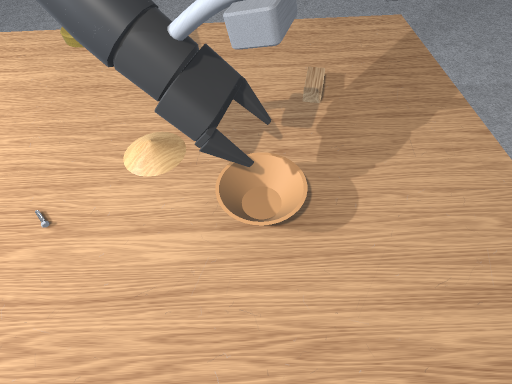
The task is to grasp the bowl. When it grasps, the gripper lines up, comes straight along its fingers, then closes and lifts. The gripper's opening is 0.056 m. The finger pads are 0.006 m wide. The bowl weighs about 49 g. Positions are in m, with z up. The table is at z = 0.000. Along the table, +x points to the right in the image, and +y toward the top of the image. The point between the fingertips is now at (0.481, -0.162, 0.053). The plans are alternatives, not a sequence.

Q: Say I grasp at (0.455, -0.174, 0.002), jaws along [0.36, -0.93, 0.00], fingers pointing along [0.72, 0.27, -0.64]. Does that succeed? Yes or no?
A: No

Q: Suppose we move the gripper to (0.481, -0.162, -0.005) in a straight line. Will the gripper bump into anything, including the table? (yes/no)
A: yes

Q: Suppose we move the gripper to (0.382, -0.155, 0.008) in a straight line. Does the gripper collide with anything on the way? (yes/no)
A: no

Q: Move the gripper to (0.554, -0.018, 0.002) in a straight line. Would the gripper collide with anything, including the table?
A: Yes.
